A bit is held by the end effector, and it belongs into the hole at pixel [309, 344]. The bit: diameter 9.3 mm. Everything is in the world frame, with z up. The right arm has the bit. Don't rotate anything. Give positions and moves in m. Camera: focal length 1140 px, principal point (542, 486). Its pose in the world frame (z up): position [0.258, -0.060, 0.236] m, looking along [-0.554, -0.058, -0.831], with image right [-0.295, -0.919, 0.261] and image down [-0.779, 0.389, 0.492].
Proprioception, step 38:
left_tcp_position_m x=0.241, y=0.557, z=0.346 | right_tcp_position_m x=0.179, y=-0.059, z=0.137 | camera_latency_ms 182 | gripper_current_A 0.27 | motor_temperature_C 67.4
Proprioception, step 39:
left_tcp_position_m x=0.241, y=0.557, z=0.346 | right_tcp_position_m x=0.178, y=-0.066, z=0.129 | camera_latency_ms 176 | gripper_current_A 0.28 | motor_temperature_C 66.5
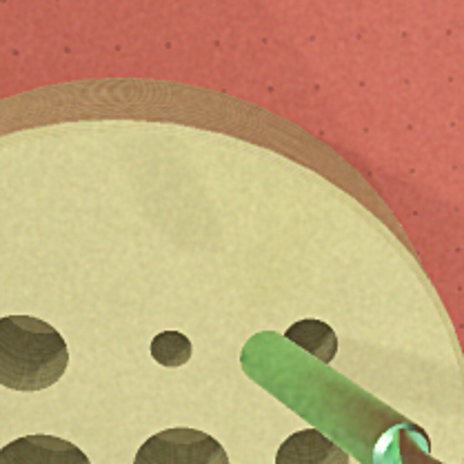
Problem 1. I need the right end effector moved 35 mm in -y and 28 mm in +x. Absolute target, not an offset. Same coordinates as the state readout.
x=0.206, y=-0.101, z=0.129
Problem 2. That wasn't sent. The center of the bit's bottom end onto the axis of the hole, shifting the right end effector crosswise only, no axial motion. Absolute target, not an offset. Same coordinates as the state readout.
x=0.171, y=-0.073, z=0.129
